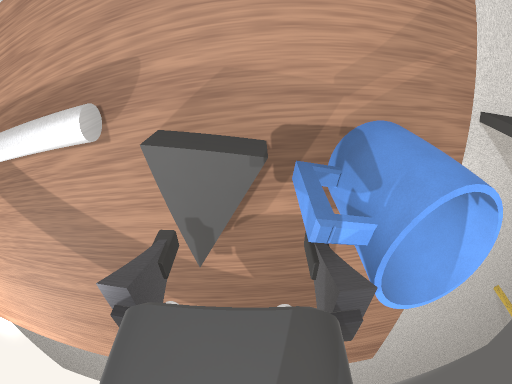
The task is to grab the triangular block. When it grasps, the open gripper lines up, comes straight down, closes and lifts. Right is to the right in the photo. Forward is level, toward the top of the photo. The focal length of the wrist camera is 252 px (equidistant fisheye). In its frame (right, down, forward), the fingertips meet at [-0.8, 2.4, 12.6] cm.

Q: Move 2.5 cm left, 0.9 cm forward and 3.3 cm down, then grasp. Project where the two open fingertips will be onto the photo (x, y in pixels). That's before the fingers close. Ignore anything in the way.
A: [151, 192] and [255, 190]

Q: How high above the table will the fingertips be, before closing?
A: 2.5 cm

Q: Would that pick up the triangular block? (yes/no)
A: yes

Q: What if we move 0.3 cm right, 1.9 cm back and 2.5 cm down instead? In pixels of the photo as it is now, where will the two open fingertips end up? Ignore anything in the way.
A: [197, 236] and [299, 235]

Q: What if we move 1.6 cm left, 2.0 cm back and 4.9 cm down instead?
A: [179, 216] and [268, 215]

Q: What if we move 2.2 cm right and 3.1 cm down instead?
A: [224, 206] and [330, 205]
